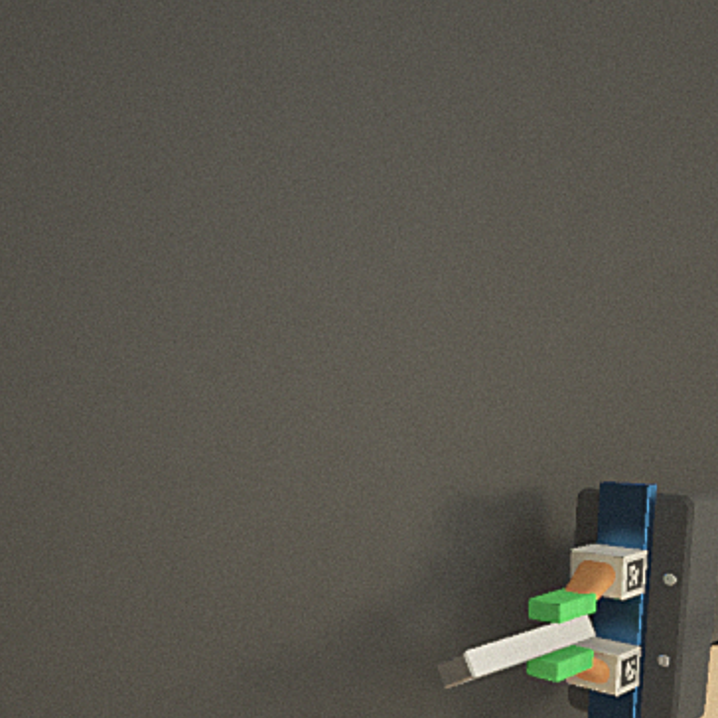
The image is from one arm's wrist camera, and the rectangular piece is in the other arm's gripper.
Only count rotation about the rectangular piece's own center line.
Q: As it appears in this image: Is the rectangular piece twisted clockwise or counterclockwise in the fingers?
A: counterclockwise
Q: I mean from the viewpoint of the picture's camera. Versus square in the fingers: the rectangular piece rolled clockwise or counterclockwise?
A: counterclockwise
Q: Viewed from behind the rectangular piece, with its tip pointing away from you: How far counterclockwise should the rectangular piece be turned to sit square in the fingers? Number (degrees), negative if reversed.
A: 29
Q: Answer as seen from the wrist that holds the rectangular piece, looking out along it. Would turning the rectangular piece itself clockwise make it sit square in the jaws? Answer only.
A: no
